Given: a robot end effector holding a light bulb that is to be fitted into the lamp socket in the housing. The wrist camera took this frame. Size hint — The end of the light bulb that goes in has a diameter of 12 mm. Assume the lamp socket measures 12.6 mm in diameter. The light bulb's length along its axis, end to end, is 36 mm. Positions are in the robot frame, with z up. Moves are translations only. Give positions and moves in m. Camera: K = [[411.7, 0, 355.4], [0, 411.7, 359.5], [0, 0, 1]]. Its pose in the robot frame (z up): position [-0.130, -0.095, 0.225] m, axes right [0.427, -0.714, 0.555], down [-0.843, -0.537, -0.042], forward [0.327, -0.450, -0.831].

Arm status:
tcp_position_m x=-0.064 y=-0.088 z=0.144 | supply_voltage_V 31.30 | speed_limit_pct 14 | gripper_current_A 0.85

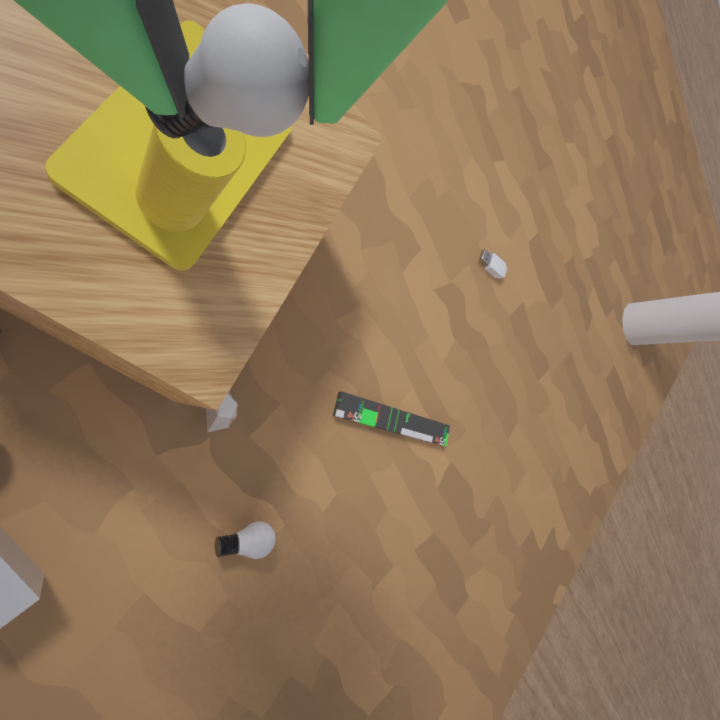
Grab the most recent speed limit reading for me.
14%
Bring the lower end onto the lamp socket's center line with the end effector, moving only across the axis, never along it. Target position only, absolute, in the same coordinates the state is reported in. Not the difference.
x=-0.050 y=-0.095 z=0.144
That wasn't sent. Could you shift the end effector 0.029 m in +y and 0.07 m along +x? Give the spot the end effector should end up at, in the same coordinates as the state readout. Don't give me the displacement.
x=0.006 y=-0.059 z=0.144
